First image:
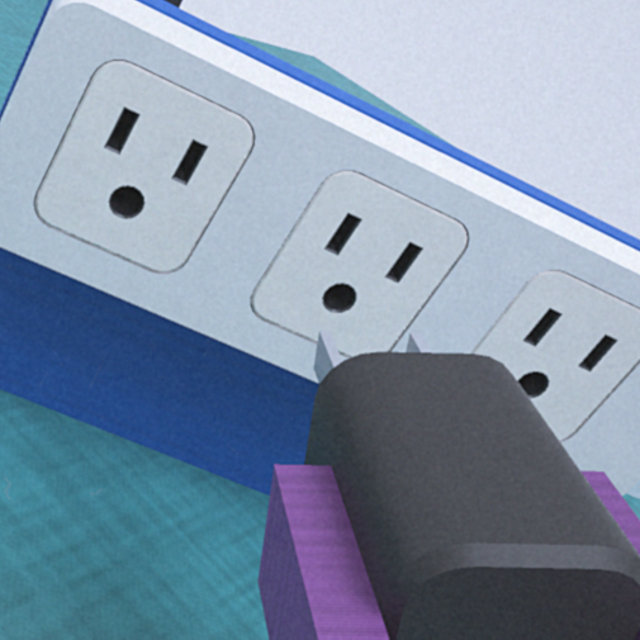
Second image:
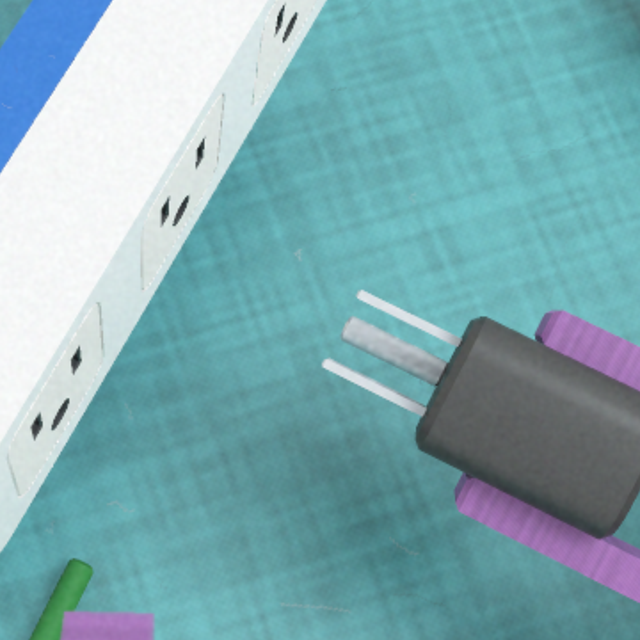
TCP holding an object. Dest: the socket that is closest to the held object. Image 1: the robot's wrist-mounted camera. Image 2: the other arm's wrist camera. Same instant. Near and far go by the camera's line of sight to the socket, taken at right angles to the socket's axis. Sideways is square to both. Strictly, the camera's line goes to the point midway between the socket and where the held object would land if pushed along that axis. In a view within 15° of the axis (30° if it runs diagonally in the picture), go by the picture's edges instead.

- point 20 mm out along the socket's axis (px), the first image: [387, 328]
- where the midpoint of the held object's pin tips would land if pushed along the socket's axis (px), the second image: [162, 237]
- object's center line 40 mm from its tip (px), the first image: [450, 586]
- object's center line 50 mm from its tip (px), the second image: [614, 460]

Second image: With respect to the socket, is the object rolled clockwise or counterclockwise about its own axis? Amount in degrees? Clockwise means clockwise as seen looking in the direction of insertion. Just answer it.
counterclockwise, 24.5°
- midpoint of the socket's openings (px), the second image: [181, 196]
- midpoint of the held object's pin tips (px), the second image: [342, 327]
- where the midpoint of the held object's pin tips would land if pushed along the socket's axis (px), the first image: [313, 271]
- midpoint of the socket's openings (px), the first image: [357, 272]
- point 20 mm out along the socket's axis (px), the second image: [284, 246]

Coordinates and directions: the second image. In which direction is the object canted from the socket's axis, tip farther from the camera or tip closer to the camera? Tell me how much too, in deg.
closer, 0.3°

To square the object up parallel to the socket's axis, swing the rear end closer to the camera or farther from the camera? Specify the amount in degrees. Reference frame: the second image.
closer, 0.3°
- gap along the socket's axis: 35.0 mm
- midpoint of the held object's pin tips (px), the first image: [360, 379]

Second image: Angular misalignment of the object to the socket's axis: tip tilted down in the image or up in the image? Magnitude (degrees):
down, 0.3°

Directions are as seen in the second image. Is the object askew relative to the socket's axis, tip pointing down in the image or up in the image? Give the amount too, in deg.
down, 0.3°
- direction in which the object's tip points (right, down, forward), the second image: [-0.88, -0.45, 0.13]
